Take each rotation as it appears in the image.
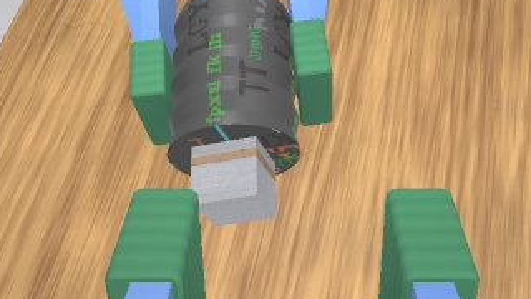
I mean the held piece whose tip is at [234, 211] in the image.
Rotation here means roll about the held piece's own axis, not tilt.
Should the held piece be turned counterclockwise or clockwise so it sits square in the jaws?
Clockwise
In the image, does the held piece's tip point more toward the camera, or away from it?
Toward
